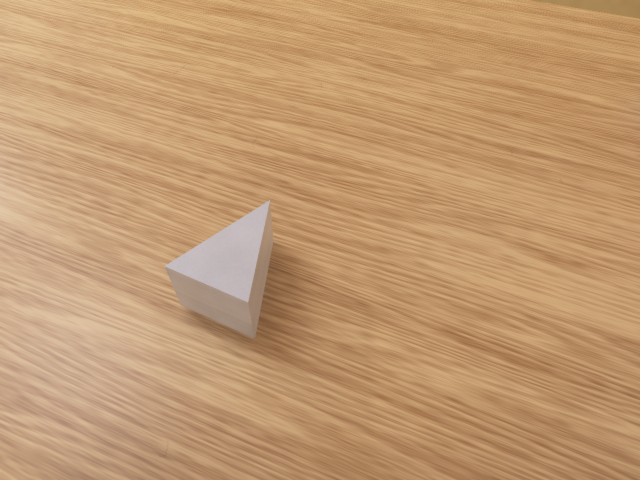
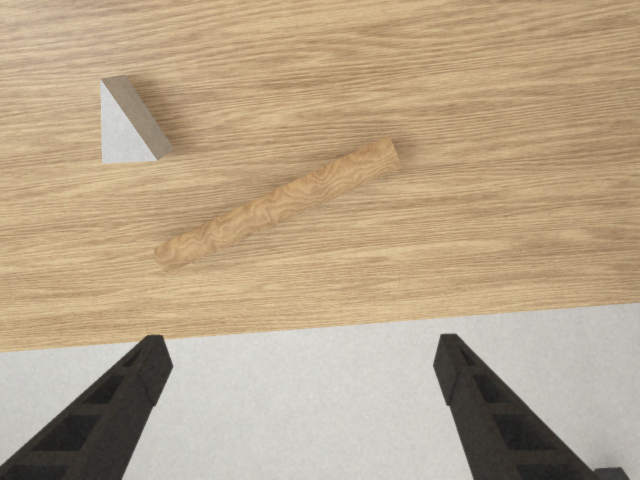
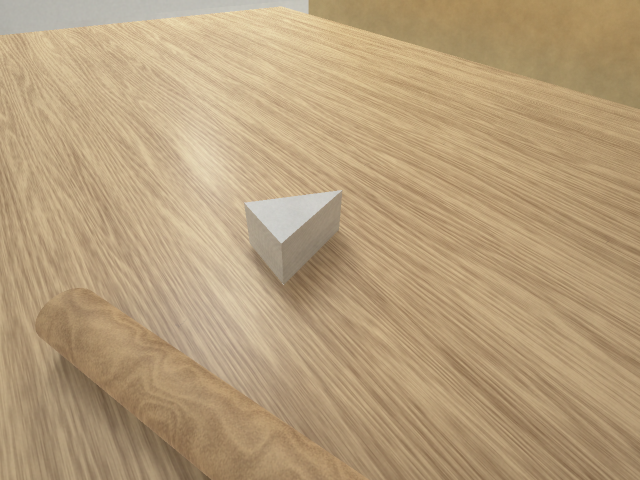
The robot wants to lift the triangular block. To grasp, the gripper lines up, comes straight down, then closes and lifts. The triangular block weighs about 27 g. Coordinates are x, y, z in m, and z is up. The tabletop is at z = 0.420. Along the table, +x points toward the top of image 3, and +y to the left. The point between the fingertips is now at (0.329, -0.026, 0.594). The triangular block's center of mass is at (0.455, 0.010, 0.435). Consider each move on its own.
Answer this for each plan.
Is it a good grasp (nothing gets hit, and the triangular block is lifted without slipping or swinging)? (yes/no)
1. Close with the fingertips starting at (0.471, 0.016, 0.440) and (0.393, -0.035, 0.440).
yes
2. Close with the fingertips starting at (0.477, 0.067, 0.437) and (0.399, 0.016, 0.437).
no
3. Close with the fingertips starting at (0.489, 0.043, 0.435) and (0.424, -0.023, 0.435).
yes
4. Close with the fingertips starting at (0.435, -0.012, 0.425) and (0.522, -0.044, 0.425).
no
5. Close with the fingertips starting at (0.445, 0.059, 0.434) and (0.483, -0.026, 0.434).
yes
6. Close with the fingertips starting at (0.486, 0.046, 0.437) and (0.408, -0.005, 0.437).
yes
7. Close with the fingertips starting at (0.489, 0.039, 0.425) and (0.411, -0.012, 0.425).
yes
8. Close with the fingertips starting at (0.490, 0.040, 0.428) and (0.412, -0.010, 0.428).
yes
